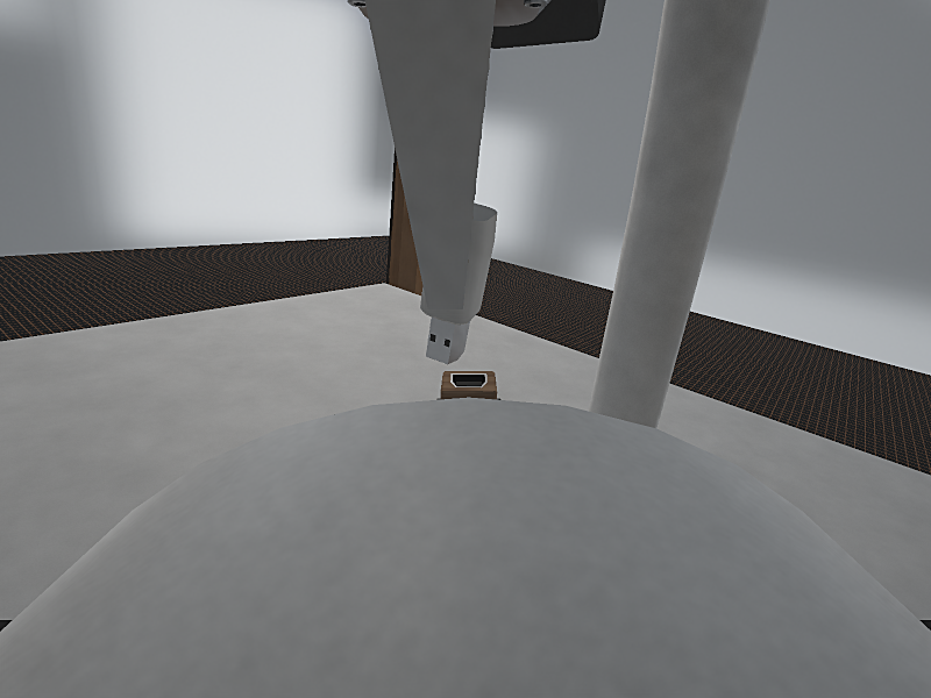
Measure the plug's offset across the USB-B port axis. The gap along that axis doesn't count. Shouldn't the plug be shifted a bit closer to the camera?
No

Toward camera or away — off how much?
5 mm toward the camera.

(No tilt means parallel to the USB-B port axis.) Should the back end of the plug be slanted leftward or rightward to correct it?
It should be slanted leftward.

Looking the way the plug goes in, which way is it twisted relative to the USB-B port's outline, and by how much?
Clockwise, 20°

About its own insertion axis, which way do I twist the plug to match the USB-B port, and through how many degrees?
Counterclockwise, through 20 degrees.

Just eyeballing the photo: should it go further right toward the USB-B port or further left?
It should go further right.

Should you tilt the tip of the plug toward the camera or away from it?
toward

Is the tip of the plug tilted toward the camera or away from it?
away
